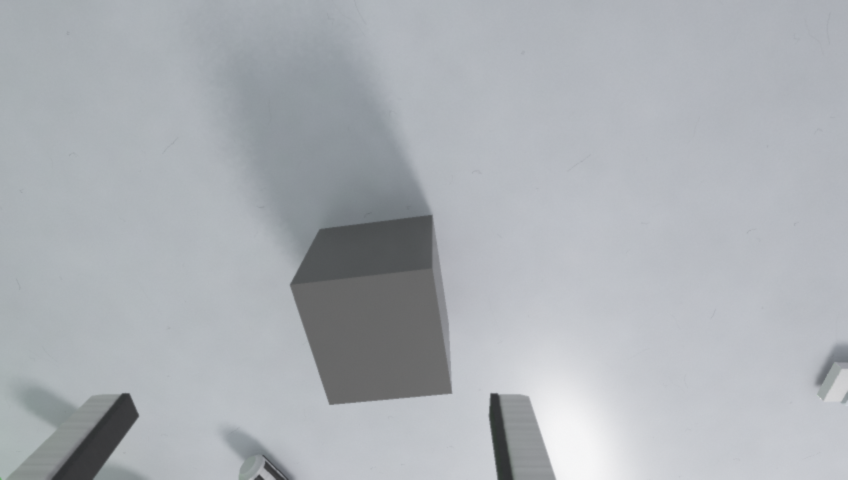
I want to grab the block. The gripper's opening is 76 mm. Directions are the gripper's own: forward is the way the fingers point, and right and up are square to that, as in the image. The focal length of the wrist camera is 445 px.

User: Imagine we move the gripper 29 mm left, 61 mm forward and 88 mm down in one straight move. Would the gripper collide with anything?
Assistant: No
